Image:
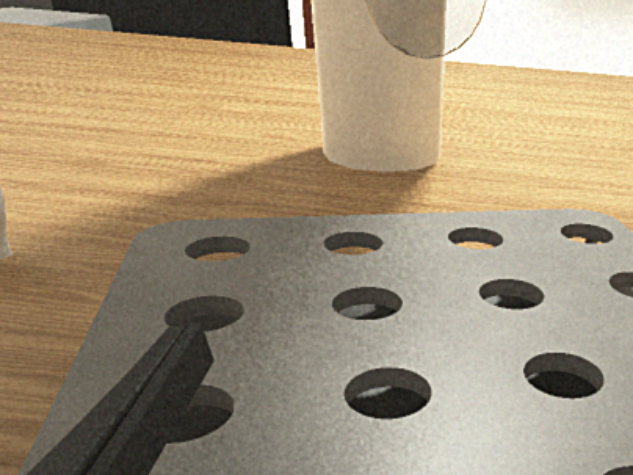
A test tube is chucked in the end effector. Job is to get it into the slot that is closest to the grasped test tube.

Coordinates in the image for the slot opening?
(388, 391)

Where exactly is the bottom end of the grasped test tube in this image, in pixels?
(416, 56)

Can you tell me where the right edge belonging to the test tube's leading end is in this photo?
(428, 59)

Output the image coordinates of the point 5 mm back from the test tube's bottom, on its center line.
(421, 19)

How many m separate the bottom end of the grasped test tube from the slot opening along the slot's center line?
0.0667 m

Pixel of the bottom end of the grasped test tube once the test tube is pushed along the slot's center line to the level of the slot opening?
(414, 405)

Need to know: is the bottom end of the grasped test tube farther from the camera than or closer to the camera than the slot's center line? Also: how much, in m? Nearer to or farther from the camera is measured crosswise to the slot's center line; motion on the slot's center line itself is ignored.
0.0050 m closer

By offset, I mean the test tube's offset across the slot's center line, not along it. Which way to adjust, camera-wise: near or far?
Far.

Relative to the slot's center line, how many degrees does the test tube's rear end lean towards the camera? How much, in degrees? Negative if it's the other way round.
-5.8

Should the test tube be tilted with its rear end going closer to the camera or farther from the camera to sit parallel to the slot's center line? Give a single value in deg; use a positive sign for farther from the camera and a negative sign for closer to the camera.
-5.8

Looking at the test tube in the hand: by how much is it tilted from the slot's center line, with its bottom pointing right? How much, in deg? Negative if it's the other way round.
-8.1
